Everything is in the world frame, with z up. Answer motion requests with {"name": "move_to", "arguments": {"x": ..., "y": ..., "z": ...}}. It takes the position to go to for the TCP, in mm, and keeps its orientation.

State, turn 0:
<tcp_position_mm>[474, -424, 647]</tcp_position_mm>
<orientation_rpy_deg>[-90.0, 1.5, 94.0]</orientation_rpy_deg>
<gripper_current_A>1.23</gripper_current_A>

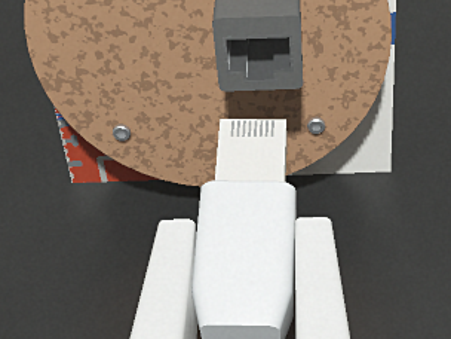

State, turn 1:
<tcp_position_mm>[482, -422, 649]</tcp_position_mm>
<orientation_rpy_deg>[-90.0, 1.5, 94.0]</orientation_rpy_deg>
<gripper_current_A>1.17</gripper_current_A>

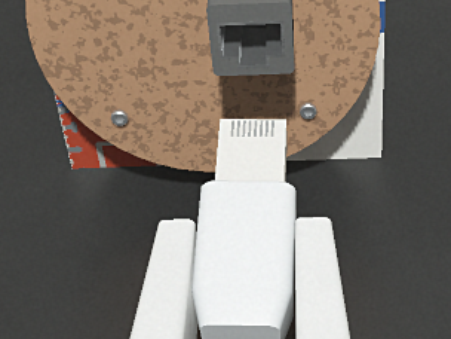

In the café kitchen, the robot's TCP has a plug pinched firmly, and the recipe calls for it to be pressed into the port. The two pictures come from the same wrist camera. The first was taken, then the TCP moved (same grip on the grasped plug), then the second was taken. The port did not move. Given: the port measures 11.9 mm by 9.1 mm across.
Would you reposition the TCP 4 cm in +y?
{"name": "move_to", "arguments": {"x": 482, "y": -382, "z": 649}}

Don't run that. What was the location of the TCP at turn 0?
[474, -424, 647]
